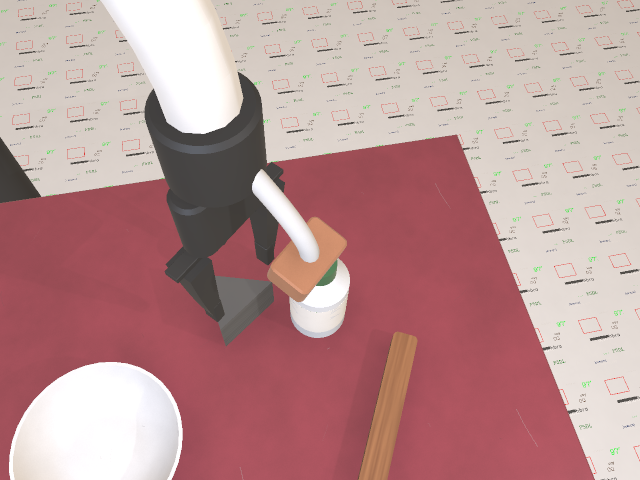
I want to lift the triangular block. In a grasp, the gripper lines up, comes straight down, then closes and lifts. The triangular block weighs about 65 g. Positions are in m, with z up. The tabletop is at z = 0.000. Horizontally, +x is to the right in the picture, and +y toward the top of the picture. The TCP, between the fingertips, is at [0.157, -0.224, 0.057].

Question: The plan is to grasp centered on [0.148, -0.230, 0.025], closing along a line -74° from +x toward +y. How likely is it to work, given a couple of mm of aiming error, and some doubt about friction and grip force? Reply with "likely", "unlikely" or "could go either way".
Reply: could go either way
